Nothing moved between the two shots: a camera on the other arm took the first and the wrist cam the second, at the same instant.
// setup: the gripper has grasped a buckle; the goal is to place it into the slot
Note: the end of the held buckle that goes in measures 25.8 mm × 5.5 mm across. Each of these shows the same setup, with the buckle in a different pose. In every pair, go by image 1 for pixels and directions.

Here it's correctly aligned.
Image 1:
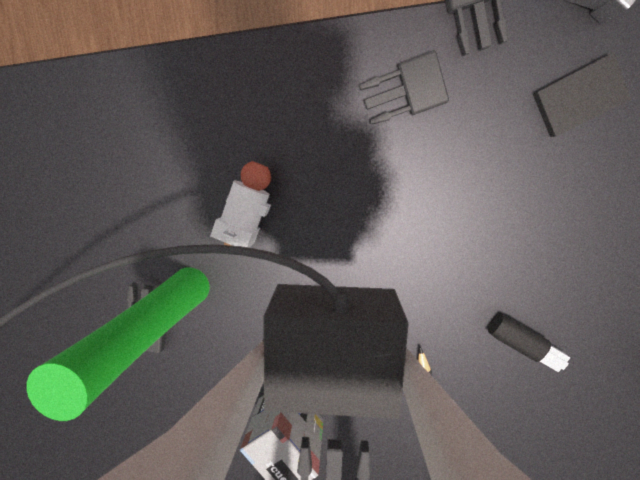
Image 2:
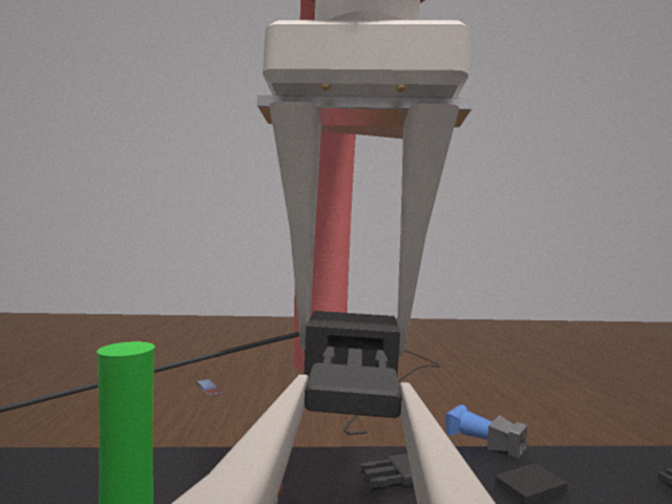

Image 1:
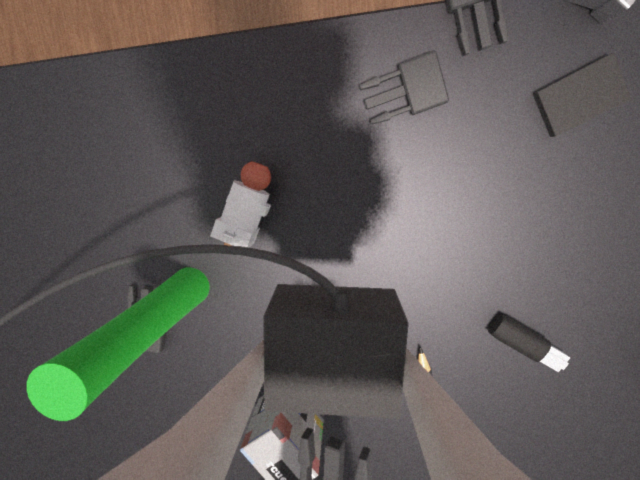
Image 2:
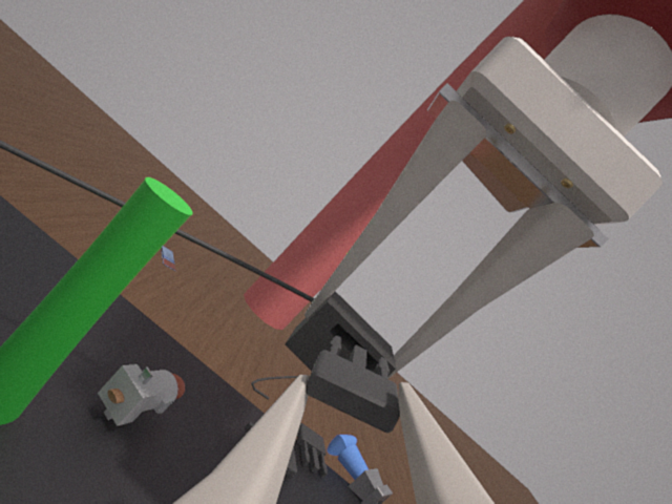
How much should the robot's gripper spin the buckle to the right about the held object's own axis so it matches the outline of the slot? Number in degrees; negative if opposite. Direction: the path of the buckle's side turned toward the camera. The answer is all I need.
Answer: 20
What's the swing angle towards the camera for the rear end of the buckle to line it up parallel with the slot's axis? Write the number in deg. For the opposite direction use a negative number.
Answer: 2
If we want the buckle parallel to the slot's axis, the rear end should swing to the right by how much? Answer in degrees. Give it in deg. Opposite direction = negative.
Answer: 0
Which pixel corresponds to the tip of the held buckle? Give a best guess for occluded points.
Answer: x=335, y=443
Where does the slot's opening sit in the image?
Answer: x=336, y=402

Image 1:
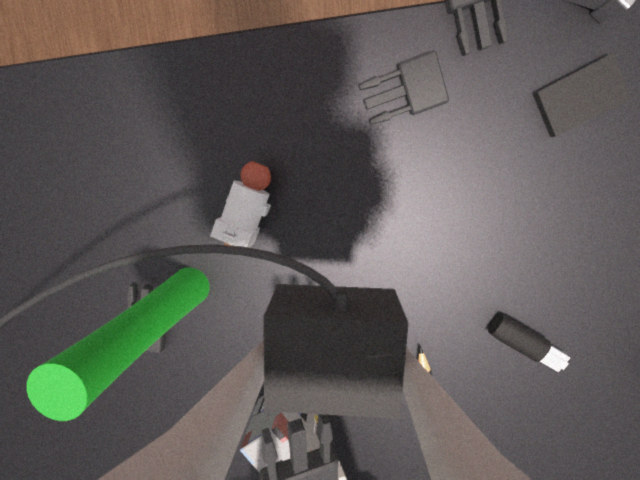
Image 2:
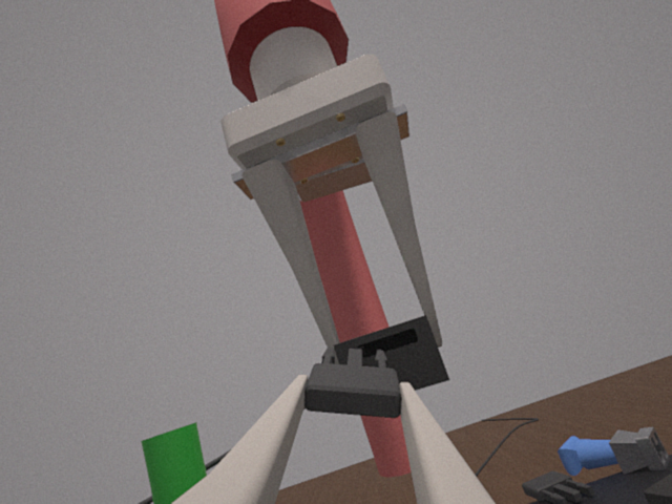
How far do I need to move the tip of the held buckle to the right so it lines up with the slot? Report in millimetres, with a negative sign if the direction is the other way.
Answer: 13.6
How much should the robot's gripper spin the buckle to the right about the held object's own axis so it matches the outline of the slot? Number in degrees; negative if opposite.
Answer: -23
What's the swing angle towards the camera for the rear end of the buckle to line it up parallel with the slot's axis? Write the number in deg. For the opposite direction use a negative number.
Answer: 17
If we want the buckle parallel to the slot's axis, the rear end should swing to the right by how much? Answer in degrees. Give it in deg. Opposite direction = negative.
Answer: -2
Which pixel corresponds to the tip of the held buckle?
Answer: x=296, y=426
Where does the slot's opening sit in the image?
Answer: x=336, y=402

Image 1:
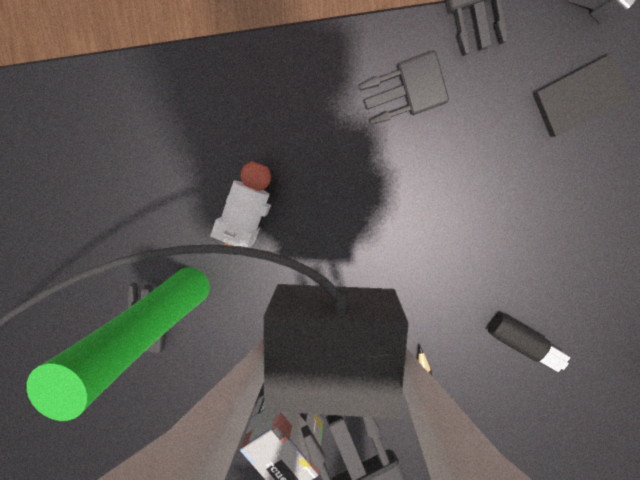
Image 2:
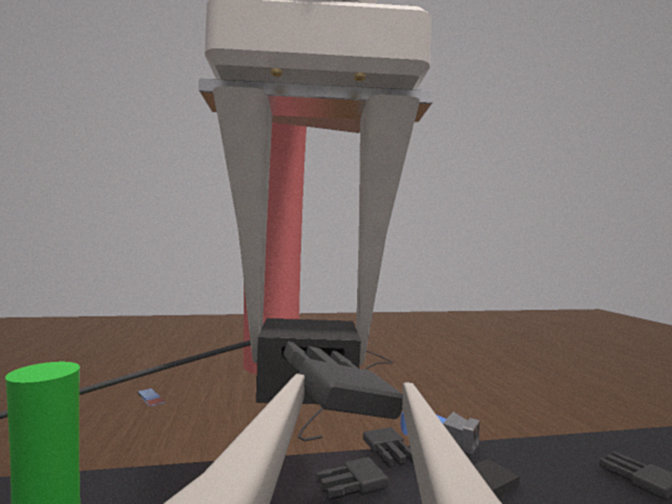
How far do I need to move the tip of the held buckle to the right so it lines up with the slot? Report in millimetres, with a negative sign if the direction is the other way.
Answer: 0.7
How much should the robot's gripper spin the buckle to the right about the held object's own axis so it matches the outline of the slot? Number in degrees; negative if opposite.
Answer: -16
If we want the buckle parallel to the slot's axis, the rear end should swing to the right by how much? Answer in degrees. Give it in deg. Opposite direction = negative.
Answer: -22
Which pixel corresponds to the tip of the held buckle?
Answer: x=333, y=417
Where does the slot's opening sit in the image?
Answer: x=336, y=402

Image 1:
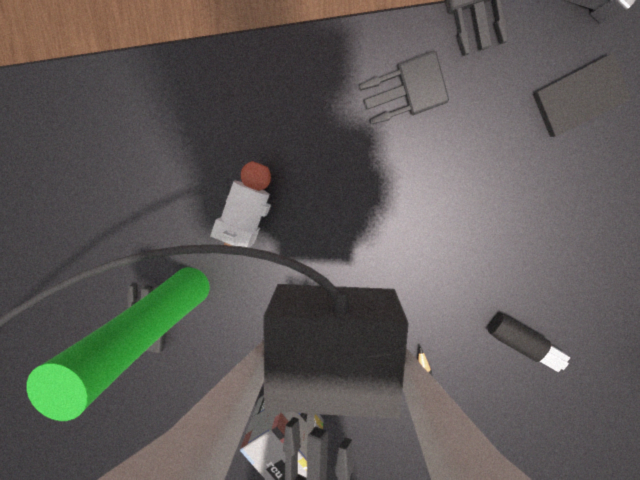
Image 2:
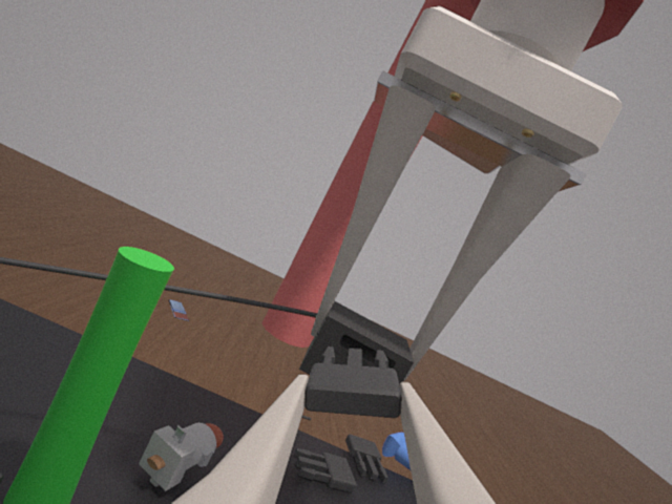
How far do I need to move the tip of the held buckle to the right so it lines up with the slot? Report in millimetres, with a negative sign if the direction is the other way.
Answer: 6.0
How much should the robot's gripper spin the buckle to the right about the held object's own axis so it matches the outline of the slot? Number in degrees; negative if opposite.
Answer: 25
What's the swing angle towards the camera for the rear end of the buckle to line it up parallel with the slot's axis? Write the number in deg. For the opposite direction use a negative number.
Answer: -1
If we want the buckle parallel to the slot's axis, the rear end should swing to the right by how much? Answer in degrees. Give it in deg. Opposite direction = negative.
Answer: 0
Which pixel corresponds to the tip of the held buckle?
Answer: x=317, y=432
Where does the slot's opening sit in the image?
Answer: x=336, y=402
